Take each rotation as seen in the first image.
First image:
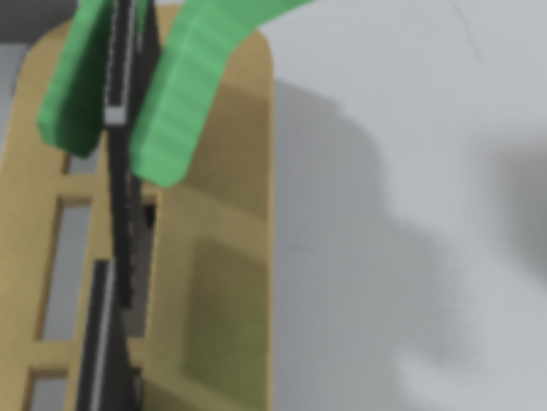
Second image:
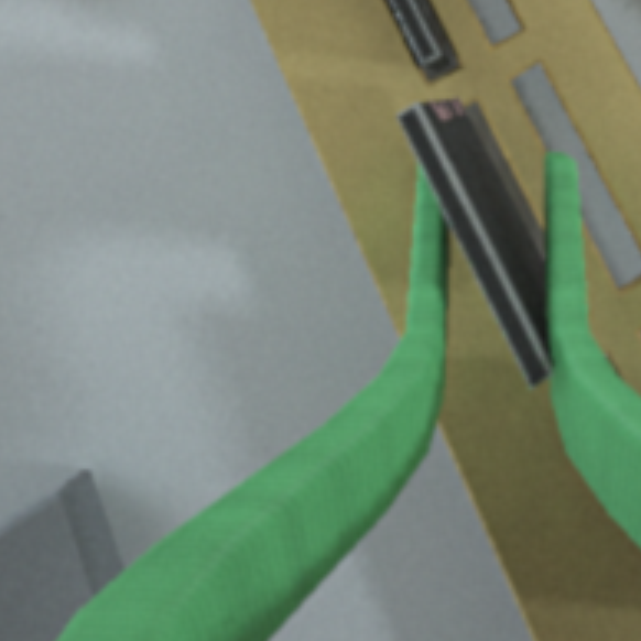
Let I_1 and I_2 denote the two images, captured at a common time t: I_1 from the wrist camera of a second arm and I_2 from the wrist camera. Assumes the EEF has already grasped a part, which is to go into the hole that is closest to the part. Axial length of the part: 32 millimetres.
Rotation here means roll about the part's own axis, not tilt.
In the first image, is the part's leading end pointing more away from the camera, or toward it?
Away
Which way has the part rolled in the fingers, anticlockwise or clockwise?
Anticlockwise
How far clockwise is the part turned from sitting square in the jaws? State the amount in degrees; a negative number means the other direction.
-30.2
